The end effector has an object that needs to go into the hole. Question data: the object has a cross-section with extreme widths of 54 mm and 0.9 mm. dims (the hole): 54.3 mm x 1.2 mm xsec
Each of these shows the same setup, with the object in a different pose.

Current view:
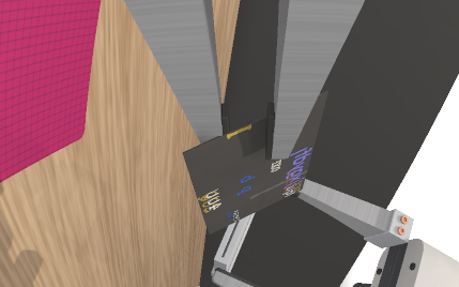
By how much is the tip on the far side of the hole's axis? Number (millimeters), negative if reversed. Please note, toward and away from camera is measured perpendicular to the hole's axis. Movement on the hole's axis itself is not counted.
-0.9

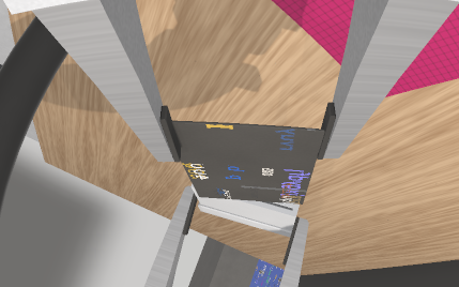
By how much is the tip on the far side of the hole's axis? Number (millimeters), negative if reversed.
-5.9

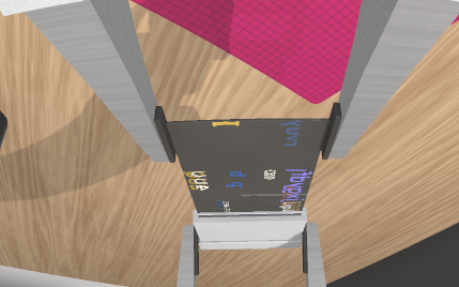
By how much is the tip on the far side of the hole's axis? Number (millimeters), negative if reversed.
0.0

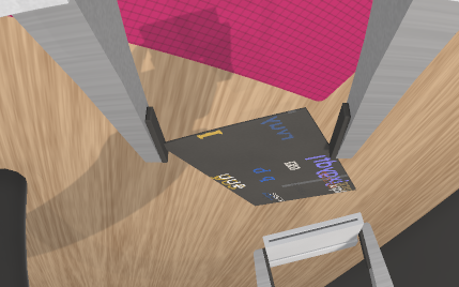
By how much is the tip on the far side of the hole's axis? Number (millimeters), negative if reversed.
5.4

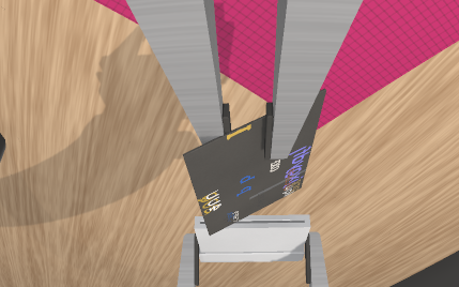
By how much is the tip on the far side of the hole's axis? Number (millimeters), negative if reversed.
4.3

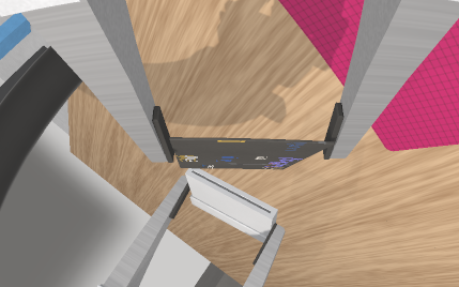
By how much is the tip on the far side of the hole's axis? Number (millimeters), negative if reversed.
-0.8
